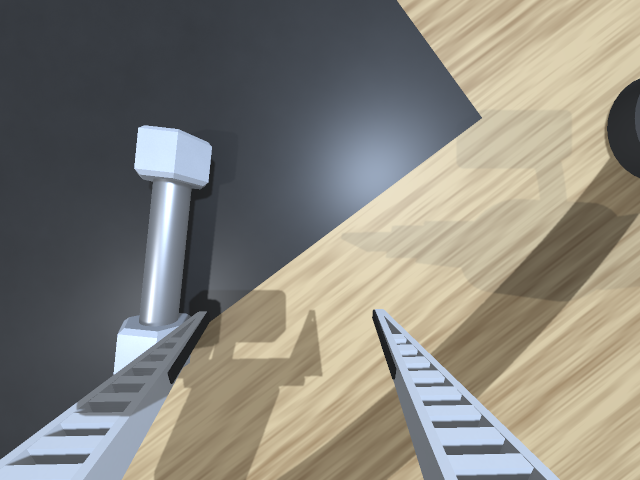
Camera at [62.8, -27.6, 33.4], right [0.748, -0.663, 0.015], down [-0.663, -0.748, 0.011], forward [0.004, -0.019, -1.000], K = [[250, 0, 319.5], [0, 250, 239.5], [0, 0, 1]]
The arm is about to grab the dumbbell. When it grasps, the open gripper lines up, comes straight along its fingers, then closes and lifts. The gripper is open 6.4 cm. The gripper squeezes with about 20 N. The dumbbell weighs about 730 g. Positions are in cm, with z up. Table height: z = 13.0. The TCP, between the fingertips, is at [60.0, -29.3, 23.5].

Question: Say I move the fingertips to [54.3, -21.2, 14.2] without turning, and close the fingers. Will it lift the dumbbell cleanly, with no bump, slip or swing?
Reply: Yes

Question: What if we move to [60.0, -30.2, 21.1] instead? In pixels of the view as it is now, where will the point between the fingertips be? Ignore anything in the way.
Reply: [308, 313]

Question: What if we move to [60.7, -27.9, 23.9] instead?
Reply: [279, 279]

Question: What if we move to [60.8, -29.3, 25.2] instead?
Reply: [303, 315]

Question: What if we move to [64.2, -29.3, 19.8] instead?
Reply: [357, 242]

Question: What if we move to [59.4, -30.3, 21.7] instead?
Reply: [301, 327]

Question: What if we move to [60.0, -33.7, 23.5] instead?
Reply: [366, 398]

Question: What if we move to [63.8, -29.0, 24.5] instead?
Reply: [363, 246]
